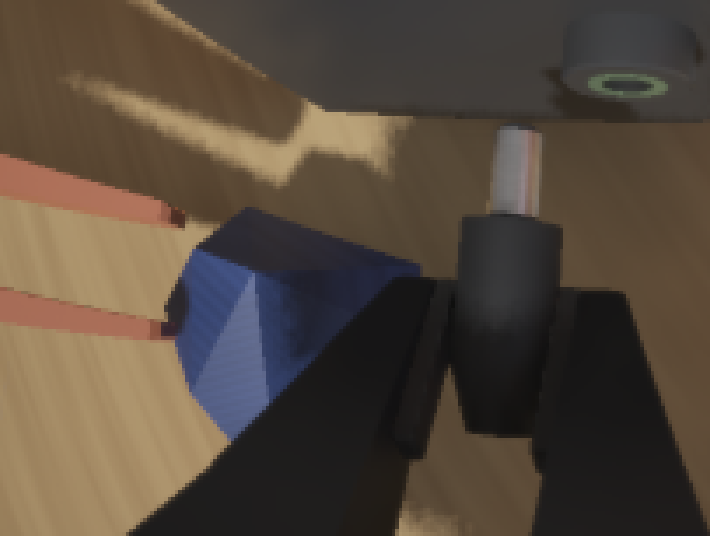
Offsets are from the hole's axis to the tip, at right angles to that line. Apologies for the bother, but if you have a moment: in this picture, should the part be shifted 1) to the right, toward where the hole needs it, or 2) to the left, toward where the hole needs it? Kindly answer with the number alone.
1

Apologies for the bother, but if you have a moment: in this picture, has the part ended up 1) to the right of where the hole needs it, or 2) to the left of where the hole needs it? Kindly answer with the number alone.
2

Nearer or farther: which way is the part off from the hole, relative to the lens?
Farther
